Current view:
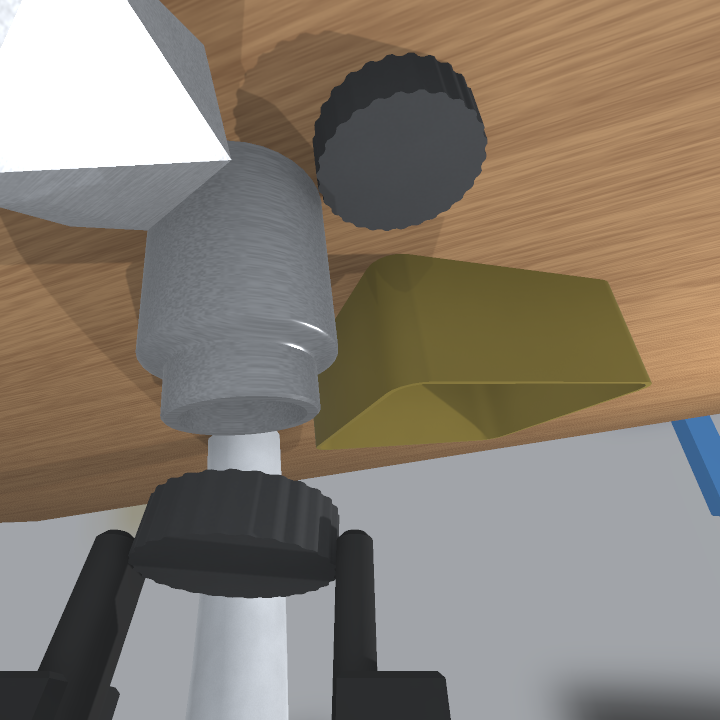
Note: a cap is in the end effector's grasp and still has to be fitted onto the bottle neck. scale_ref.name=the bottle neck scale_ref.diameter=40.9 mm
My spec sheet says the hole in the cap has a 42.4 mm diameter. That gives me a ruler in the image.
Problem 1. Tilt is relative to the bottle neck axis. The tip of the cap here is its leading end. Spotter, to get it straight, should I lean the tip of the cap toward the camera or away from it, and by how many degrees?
Toward the camera, 20°

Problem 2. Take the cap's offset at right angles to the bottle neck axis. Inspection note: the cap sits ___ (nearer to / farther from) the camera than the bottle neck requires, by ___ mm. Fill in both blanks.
Farther from, 4.1 mm

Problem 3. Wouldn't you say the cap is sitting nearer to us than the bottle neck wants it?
No

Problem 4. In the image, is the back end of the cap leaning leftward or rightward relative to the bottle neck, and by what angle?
Leftward, 11°

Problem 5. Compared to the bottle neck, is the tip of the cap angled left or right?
Right.
